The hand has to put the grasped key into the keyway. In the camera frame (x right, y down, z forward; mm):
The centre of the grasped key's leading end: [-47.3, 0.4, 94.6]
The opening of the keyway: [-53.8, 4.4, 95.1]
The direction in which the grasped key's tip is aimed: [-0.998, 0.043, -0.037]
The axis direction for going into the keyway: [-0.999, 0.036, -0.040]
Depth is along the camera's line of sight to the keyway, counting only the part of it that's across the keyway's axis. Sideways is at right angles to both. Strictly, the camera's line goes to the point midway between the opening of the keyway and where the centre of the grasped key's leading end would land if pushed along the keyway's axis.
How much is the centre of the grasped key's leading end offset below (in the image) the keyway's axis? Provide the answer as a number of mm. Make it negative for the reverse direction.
-3.8
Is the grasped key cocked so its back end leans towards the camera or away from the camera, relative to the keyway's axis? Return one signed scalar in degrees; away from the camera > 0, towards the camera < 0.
0
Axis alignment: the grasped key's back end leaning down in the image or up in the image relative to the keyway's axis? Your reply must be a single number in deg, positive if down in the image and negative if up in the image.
0
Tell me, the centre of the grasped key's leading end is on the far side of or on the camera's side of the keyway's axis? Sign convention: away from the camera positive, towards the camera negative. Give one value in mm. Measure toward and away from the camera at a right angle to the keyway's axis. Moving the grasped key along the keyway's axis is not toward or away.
-0.8
